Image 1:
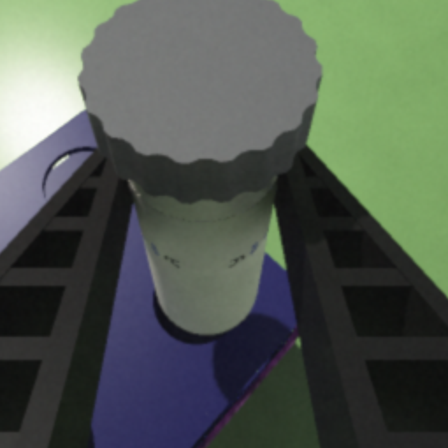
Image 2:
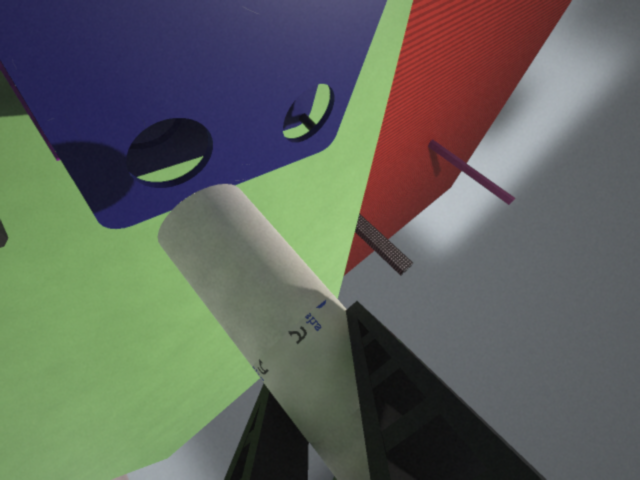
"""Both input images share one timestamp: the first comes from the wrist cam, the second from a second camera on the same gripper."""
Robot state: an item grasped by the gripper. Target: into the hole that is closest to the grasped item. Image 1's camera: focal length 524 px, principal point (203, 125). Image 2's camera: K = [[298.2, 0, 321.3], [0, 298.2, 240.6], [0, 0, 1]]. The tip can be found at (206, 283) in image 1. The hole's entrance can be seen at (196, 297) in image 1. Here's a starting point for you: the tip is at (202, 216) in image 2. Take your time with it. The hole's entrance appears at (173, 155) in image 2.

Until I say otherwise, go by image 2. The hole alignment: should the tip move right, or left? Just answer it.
right
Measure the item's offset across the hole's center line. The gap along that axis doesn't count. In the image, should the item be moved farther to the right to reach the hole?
Yes
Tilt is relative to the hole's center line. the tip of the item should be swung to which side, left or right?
right
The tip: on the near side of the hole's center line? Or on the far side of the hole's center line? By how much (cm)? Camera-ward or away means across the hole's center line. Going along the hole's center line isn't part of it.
0.2 cm to the near side
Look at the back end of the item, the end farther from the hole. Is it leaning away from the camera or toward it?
Away
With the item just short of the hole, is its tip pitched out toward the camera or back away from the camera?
Out toward the camera
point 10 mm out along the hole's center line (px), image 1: (196, 288)
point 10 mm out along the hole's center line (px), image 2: (189, 176)
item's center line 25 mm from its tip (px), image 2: (254, 280)
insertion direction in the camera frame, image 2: [-0.63, -0.73, 0.26]
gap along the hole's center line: 2.6 cm
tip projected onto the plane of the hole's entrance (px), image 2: (159, 159)
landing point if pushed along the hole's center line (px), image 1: (206, 308)
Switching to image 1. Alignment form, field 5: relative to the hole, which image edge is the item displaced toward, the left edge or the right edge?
Right edge
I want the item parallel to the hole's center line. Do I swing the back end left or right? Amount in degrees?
1° right
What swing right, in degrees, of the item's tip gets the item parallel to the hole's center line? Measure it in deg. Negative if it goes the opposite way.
-1
